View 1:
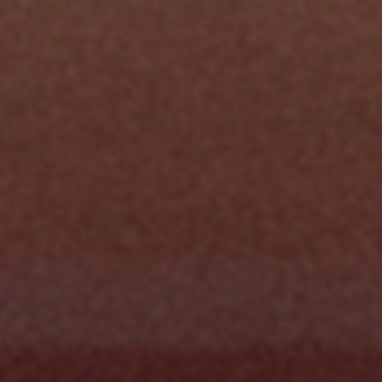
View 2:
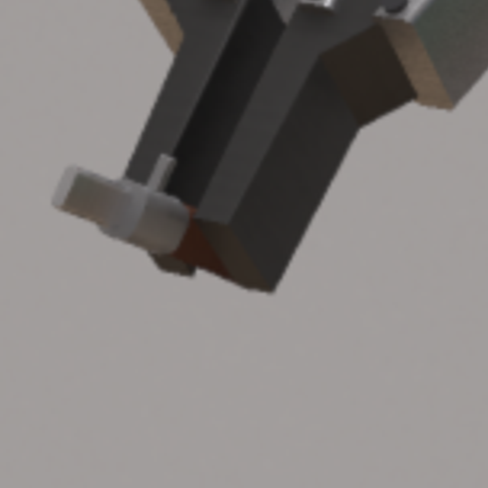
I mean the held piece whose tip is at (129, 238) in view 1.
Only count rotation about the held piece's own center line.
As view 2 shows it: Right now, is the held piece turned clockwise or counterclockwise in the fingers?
clockwise
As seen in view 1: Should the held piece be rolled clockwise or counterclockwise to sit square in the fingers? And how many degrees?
clockwise, 13°
